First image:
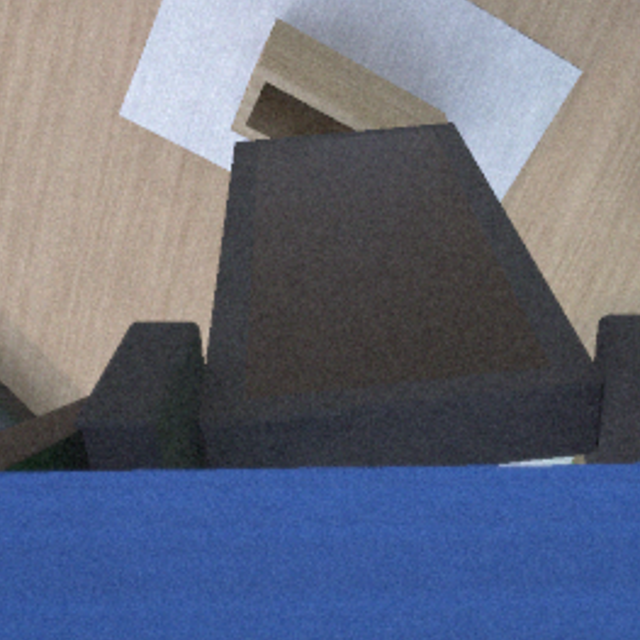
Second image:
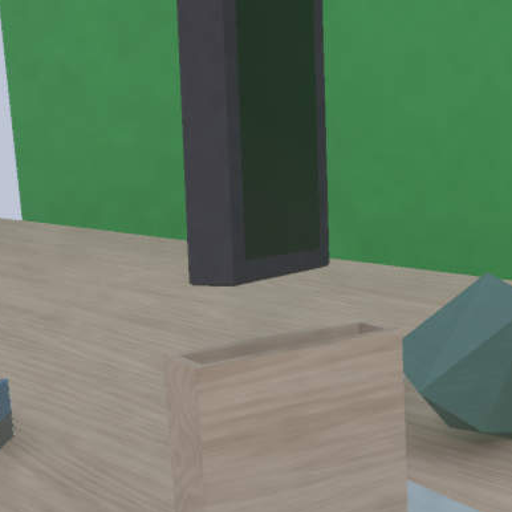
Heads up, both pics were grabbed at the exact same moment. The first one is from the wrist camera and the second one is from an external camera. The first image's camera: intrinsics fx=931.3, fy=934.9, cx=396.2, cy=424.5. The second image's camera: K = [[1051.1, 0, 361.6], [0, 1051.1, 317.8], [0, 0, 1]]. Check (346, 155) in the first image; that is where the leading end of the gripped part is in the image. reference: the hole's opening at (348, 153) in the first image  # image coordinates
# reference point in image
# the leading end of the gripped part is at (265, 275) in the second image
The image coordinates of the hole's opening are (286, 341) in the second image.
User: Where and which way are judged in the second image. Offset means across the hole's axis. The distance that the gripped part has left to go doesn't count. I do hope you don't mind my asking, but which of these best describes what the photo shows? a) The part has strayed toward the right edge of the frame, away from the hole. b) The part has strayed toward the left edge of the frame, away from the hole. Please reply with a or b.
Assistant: b
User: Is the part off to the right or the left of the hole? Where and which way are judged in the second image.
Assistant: It's off to the left.
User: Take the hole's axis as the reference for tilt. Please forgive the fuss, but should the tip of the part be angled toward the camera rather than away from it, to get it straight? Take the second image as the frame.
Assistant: No
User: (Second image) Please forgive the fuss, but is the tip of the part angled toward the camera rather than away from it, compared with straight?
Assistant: Yes
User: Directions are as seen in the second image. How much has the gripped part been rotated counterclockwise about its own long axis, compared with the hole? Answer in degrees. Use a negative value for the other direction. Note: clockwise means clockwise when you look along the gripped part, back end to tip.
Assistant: 32
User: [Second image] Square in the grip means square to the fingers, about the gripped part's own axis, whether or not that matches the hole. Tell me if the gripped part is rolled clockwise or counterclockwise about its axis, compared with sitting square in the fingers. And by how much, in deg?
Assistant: 3° counterclockwise
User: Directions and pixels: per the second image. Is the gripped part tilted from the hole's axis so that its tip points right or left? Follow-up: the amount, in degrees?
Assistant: 1° left
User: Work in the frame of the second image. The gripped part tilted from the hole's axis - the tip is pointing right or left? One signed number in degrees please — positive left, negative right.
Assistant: 1
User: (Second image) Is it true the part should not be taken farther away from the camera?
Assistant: Yes
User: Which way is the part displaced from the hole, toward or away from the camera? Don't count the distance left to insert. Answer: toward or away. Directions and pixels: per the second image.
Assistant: away
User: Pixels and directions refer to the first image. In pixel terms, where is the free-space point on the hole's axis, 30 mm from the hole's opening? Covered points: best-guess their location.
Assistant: (348, 196)
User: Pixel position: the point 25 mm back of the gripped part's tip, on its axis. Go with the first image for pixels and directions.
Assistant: (354, 191)
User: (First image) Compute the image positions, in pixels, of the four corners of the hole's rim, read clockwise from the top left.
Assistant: (265, 81), (448, 180), (425, 219), (245, 125)
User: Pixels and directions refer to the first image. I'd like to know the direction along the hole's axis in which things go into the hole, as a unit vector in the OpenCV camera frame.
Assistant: [-0.04, -0.55, 0.83]
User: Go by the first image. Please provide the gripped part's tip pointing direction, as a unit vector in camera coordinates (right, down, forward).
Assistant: [-0.11, -0.54, 0.84]
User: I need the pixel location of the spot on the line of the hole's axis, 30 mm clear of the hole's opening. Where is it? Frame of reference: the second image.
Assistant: (278, 214)
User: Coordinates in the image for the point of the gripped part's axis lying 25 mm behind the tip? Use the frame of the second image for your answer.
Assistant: (261, 167)
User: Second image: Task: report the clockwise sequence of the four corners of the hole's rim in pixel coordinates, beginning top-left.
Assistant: (178, 355), (358, 322), (385, 329), (202, 364)
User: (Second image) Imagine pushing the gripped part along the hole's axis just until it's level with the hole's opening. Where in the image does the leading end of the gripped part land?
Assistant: (269, 340)
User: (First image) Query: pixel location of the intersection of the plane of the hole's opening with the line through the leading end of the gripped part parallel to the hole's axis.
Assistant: (347, 134)
